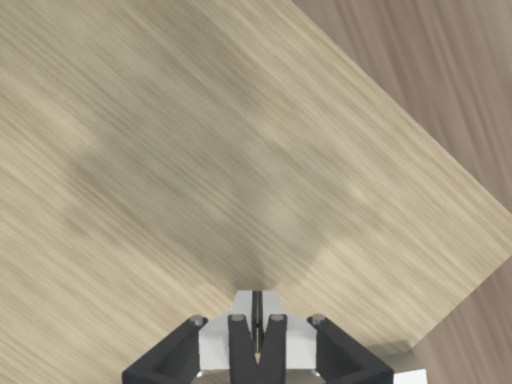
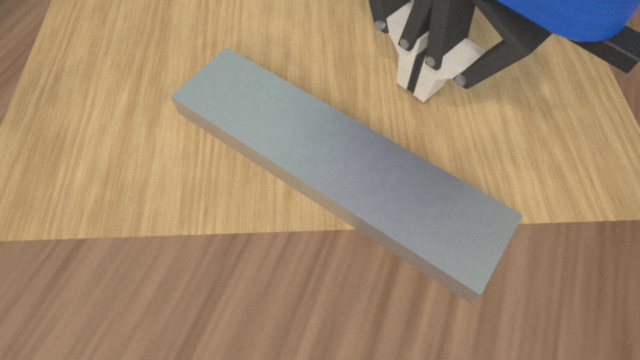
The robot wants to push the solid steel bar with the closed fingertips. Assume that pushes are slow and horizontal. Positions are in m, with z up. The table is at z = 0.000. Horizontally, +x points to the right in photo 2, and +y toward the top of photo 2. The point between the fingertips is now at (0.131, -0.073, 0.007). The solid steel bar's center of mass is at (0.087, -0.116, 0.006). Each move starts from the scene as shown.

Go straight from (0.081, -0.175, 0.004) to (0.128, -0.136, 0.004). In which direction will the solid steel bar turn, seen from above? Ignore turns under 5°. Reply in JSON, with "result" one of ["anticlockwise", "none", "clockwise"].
{"result": "anticlockwise"}

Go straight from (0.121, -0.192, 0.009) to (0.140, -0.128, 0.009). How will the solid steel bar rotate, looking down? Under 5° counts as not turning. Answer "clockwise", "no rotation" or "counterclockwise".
counterclockwise

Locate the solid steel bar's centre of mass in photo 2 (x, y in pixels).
(332, 158)

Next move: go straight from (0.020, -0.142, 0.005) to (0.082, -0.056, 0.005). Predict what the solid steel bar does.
It slides, and turns clockwise by about 45° (seen from above).

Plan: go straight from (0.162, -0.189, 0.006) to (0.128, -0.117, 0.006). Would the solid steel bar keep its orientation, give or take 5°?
No

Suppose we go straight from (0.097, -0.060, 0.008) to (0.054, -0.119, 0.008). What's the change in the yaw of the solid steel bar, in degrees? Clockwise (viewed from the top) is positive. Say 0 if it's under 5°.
-35
